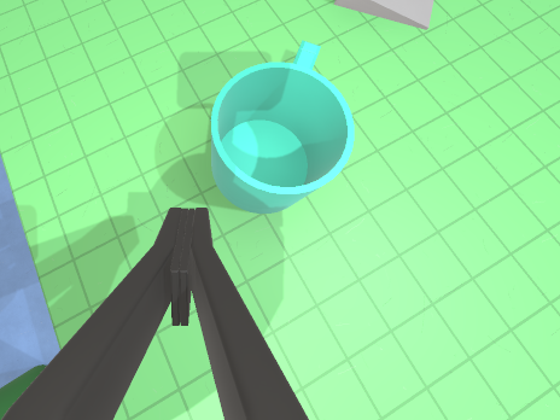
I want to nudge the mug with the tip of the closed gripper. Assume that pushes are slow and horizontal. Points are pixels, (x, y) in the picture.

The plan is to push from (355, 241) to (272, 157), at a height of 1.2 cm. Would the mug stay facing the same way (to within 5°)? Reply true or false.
true
